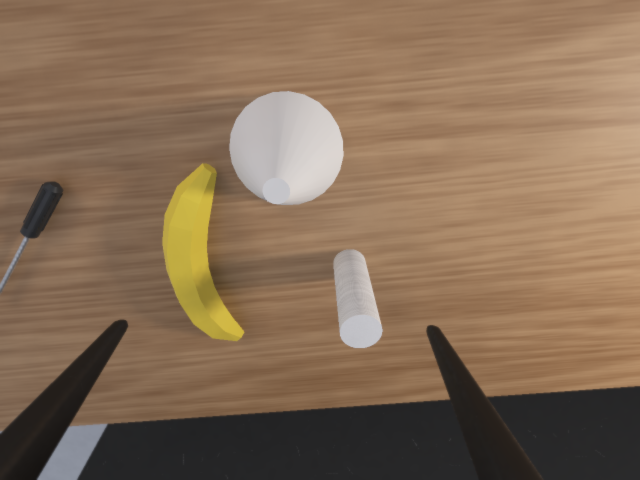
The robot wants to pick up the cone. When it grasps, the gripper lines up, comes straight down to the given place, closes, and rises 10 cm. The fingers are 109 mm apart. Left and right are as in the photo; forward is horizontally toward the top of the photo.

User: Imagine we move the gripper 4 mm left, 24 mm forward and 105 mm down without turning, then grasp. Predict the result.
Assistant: It's held firmly, and lifts cleanly.

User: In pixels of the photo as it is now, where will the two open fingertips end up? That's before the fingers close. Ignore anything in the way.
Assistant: [191, 174] and [377, 180]

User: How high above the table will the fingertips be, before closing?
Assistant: 59 mm

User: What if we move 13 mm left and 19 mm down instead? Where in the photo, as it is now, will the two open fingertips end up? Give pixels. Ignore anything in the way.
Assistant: [115, 293] and [382, 298]

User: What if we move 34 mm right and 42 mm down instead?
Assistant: [241, 263] and [473, 269]
